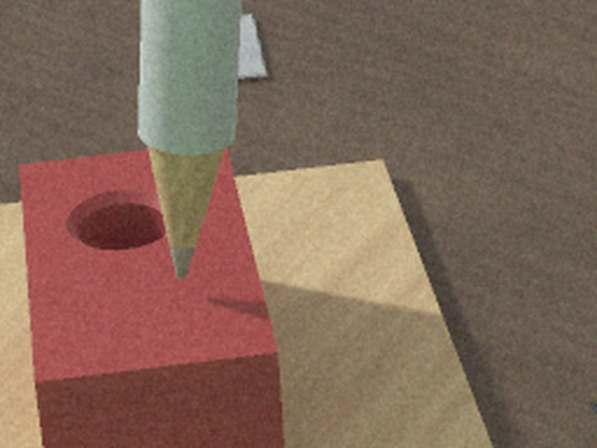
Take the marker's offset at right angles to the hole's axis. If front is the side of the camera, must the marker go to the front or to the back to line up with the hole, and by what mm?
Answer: To the back, 27.6 mm.

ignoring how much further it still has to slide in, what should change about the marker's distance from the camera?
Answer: make it farther

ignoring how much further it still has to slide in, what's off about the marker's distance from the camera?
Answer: it's too close

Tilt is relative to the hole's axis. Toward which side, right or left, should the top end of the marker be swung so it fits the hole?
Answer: left

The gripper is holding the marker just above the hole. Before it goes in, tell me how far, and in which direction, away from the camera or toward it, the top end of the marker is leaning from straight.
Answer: 4 degrees, away from the camera

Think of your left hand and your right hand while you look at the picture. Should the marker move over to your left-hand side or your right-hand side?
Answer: It should move over to the left-hand side.

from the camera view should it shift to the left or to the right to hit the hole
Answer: to the left

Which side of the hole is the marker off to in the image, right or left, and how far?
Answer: Right, 10.1 mm
